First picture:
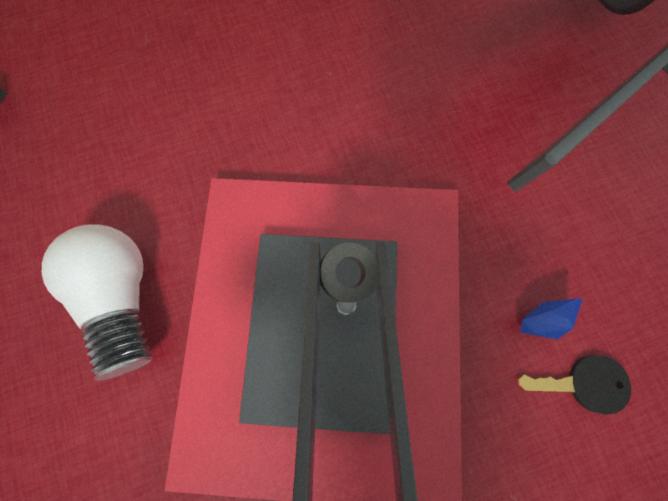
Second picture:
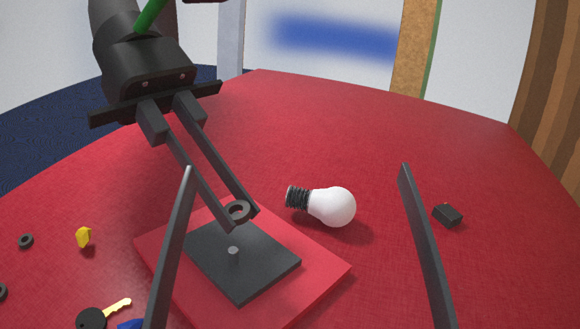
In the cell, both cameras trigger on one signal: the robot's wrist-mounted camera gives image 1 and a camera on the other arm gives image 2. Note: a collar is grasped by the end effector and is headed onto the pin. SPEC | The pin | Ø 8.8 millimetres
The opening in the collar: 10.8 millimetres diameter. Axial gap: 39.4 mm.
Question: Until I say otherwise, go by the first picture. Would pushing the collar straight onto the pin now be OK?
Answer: Not yet. Swing the collar's tail end 13° left and 7° up in the image, pivoting on its leading end. Move the collar 7.0 mm down in the image. Then slide it straight on.
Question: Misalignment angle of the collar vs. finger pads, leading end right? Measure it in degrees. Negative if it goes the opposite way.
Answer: -13
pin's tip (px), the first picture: [346, 304]
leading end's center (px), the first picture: [346, 273]
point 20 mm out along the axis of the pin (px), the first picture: [346, 299]
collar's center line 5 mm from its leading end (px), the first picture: [349, 272]
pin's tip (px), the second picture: [233, 249]
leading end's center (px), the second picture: [237, 215]
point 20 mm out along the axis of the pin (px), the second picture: [232, 231]
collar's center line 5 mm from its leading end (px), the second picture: [236, 210]
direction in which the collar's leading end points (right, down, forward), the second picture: [0.15, 0.81, 0.57]
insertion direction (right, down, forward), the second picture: [-0.08, 0.86, 0.50]
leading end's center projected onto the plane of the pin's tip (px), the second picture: [238, 254]
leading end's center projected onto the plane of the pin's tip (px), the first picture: [346, 289]
